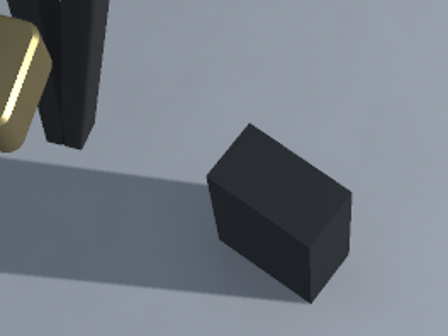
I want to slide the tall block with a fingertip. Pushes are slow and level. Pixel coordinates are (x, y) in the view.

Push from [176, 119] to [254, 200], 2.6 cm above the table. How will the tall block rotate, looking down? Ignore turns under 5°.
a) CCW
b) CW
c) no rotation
c
